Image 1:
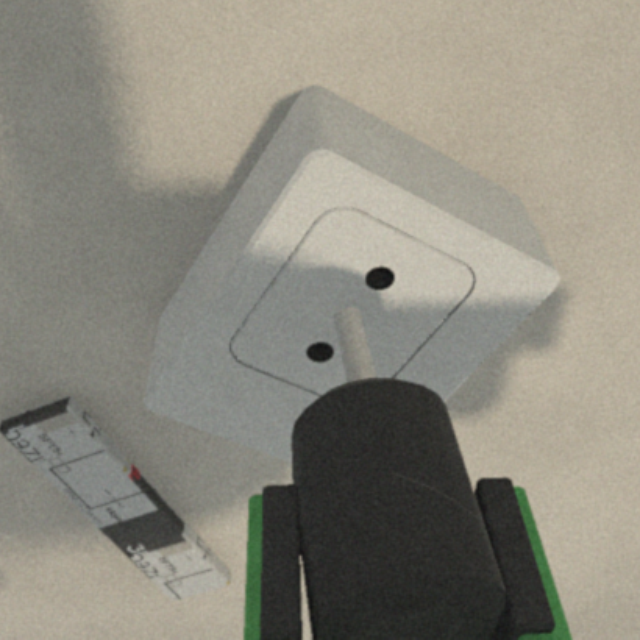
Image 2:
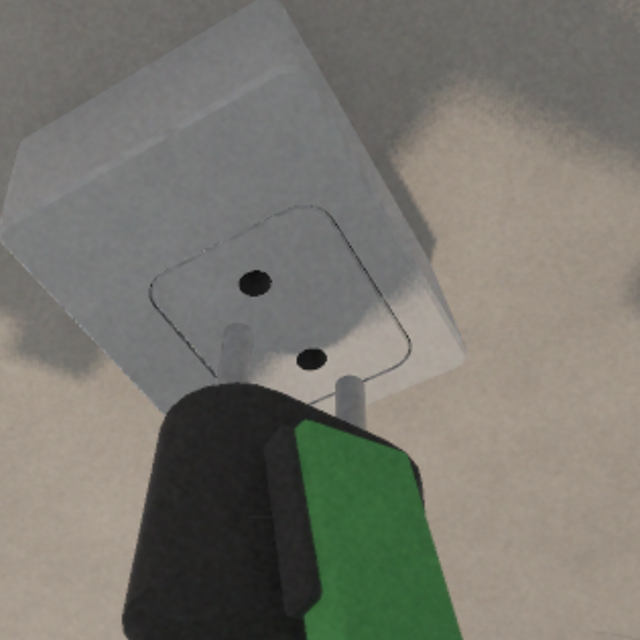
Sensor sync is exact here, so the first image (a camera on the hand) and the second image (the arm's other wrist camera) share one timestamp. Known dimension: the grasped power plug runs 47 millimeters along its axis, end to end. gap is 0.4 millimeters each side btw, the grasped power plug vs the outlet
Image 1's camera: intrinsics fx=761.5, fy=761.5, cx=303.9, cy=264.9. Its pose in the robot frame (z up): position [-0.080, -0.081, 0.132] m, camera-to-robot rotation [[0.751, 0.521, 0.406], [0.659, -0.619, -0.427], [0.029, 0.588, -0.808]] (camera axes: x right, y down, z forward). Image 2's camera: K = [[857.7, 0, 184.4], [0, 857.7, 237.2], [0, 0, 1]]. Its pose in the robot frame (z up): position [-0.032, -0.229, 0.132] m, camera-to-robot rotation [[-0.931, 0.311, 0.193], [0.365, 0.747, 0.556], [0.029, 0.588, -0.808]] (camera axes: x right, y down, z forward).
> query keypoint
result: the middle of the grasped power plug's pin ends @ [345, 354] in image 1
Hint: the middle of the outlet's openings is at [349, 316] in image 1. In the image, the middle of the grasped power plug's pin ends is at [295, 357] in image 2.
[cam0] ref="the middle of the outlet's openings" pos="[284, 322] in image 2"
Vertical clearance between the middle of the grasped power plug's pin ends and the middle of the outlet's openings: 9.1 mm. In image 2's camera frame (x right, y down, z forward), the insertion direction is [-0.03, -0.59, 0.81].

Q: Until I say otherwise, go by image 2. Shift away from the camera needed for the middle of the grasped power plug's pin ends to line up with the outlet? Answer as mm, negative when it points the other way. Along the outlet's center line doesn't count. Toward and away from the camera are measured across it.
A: +1.2
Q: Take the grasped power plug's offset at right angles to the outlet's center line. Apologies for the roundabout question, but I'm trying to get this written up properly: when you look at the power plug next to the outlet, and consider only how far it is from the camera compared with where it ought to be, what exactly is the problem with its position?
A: It's too close to the camera
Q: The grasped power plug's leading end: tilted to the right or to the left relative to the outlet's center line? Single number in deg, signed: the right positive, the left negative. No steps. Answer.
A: +10
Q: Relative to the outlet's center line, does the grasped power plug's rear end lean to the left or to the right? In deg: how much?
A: 10 deg left
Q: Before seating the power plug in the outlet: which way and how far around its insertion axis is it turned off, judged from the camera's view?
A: counterclockwise 32°
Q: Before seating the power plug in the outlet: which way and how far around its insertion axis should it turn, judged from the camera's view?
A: clockwise 32°
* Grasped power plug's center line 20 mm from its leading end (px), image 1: [367, 461]
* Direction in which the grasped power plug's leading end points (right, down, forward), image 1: [-0.13, -0.69, 0.72]
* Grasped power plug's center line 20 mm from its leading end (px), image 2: [289, 467]
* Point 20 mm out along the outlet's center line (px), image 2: [302, 419]
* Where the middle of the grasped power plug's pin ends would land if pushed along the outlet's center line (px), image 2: [287, 316]
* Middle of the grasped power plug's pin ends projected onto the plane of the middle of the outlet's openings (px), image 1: [341, 318]
